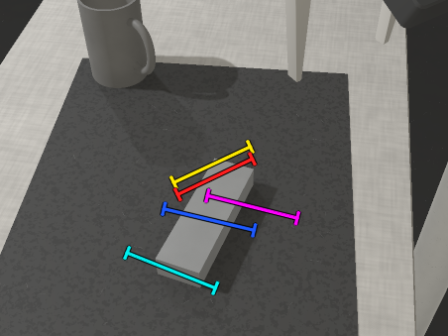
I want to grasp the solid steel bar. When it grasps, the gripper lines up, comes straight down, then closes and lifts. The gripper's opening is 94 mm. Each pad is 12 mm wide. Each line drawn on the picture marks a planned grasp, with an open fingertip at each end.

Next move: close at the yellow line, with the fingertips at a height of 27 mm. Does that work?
No
